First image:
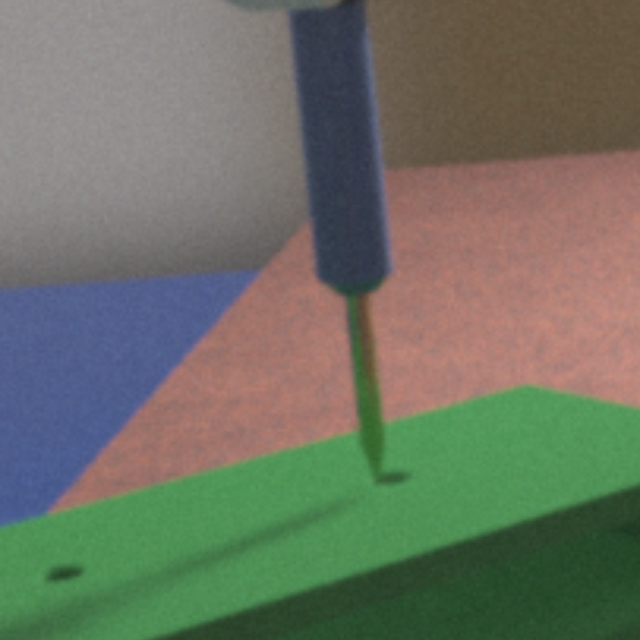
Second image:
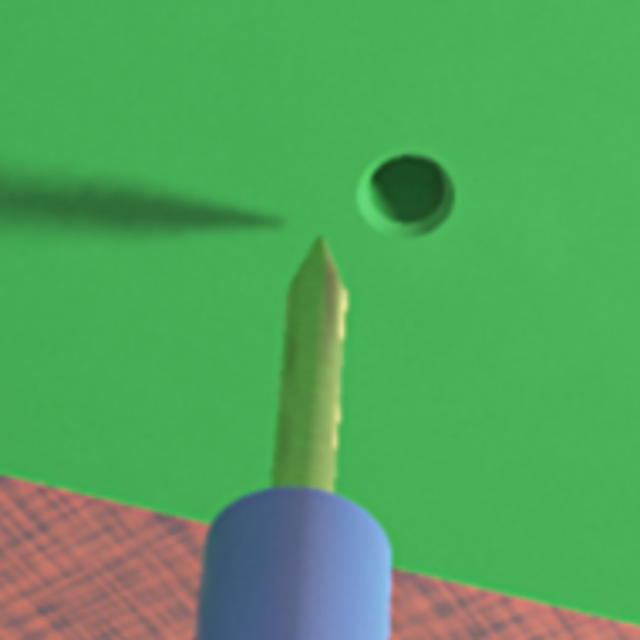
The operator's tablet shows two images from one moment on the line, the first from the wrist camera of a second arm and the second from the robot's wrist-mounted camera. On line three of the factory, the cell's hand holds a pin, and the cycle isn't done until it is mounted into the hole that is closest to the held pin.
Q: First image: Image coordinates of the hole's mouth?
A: (389, 478)

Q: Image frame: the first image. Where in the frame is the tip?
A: (376, 480)

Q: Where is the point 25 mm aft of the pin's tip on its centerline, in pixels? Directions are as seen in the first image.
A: (355, 279)

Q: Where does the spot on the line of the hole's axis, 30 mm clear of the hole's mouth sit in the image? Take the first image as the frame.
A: (366, 241)

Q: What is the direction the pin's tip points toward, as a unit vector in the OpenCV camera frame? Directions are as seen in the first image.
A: [0.10, 0.99, 0.08]

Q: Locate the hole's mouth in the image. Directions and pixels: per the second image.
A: (406, 196)

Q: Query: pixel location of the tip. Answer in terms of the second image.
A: (320, 239)

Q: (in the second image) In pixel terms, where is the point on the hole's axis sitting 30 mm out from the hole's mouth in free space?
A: (401, 574)

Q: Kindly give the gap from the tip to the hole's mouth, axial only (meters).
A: 0.001

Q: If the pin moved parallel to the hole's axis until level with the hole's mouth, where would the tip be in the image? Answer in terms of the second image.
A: (321, 225)

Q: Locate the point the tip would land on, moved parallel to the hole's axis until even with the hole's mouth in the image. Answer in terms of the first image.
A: (377, 490)

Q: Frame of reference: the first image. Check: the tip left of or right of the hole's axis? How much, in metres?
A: 0.002 m left

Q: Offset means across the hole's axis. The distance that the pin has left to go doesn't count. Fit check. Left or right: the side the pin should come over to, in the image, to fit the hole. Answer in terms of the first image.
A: Right

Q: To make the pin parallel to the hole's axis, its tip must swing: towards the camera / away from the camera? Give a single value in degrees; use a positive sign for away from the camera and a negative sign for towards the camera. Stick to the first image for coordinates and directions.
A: -1

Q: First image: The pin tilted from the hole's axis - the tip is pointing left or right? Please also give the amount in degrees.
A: 1 degree right

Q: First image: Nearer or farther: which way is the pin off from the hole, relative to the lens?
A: Nearer

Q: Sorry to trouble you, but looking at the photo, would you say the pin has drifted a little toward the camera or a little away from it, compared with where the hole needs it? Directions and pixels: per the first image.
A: toward

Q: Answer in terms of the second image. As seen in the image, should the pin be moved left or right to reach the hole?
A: Right

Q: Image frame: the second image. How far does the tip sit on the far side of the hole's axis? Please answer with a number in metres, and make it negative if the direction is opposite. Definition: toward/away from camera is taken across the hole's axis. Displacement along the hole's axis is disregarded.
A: 0.002
